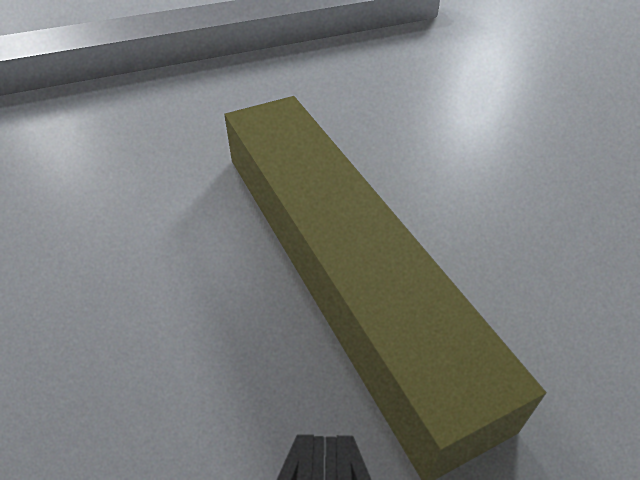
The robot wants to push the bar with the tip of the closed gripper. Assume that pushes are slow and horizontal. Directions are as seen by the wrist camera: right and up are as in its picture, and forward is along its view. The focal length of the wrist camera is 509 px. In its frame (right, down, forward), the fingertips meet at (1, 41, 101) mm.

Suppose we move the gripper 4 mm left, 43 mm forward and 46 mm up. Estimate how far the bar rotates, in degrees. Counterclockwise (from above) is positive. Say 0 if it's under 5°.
0

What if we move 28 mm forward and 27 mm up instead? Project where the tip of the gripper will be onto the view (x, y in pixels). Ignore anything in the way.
(323, 296)

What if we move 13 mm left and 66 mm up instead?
(258, 115)

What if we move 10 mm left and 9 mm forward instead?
(279, 430)
